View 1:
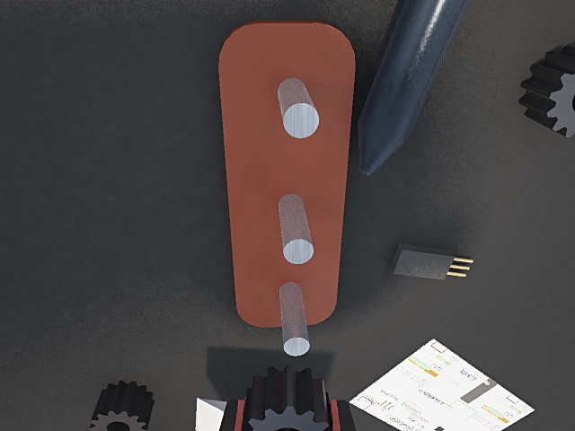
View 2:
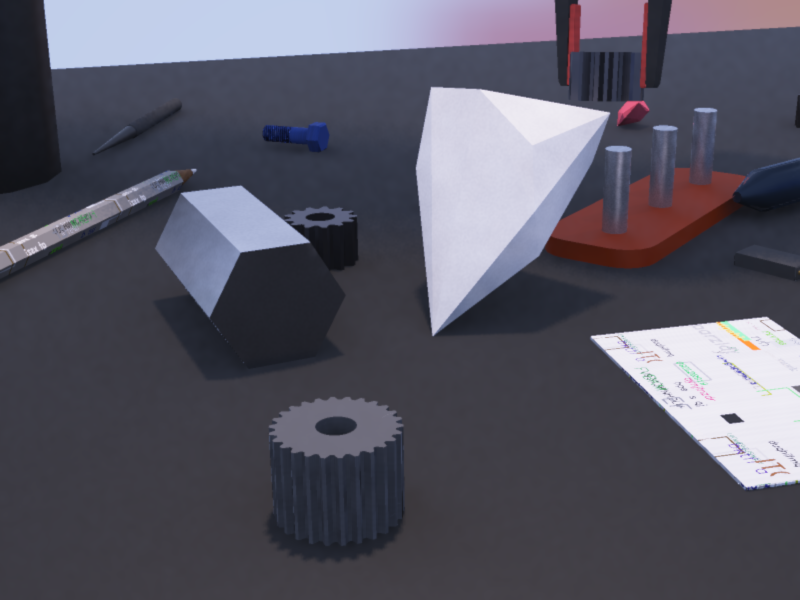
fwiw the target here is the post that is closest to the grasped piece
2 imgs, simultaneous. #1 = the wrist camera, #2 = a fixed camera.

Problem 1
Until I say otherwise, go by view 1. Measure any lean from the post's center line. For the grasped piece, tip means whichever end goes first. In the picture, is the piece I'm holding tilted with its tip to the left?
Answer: No
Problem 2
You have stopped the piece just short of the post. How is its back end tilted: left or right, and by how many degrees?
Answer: Left, 3°
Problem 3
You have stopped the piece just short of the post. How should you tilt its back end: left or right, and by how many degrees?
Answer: Right, 3°
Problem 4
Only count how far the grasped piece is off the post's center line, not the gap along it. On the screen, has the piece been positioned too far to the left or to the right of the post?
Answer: It has been positioned too far to the left.
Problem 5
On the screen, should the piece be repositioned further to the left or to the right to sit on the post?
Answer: It should be repositioned further to the right.
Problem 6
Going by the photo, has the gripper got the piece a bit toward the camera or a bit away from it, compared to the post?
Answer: A bit away from the camera, 2.6 mm.
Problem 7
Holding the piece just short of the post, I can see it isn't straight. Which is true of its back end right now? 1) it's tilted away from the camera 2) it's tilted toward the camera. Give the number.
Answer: 2
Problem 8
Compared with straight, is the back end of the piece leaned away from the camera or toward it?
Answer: Toward the camera
